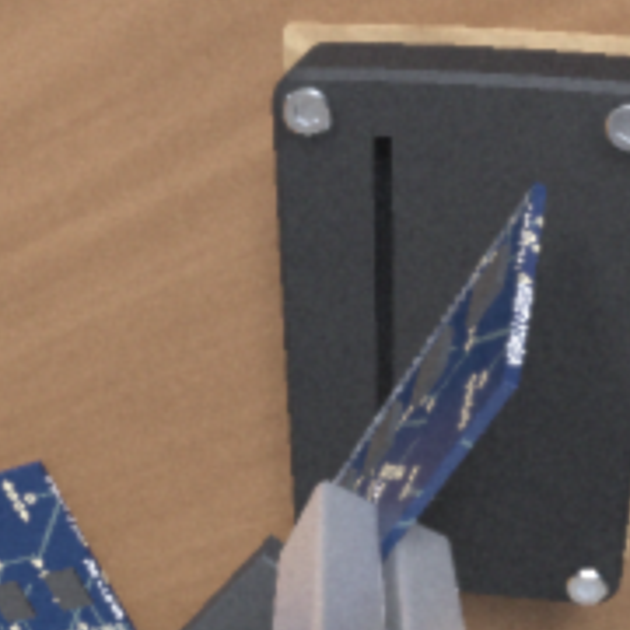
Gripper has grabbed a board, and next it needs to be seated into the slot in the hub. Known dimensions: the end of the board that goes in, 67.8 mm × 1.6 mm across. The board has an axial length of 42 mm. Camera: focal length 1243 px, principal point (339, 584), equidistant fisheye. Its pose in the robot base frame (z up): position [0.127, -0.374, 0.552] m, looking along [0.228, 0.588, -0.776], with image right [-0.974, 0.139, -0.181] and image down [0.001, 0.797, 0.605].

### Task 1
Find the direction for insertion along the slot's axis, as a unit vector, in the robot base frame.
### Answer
[0.00, 0.00, -1.00]

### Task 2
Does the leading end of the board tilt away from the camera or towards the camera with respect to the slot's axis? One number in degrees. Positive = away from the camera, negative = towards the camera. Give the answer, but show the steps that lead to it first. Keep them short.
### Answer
If it were straight, the board would be seen about 29° from end-on
It's seen about 37° from end-on
Its back end leans 37 - 29 = 8° away from the camera, so its leading end points towards the camera
So: -8

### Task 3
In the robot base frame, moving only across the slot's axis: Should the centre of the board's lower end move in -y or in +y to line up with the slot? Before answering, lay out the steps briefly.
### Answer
Move right ≈ -4.3 mm, along [-0.93, 0.37, 0.00]
Move away from the camera ≈ 4.6 mm, along [0.37, 0.93, 0.00]
y: -4.3 × 0.37 + 4.6 × 0.93 = 2.7 mm
So: +y

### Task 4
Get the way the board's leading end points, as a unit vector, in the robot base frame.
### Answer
[-0.04, -0.14, -0.99]

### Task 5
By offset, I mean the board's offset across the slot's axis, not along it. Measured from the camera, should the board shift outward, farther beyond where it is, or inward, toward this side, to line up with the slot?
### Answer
Outward

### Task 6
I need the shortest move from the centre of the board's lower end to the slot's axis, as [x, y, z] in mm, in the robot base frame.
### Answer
[5.7, 2.7, 0.0]

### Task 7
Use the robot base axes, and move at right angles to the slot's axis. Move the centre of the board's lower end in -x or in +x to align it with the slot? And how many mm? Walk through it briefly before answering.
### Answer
Move right ≈ -4.3 mm, along [-0.93, 0.37, 0.00]
Move away from the camera ≈ 4.6 mm, along [0.37, 0.93, 0.00]
x: -4.3 × -0.93 + 4.6 × 0.37 = 5.7 mm
So: +x, 5.7 mm

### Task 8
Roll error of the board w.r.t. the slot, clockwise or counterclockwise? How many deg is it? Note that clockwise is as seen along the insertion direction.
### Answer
clockwise, 28°

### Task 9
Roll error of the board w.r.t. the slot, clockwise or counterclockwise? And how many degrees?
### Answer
clockwise, 28°
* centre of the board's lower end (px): (415, 368)
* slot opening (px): (384, 364)
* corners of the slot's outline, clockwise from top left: (372, 138), (392, 139), (394, 555), (378, 553)
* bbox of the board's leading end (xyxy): [314, 188, 541, 514]
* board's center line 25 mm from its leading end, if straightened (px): (388, 464)
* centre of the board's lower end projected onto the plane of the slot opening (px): (421, 346)
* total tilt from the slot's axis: 8°
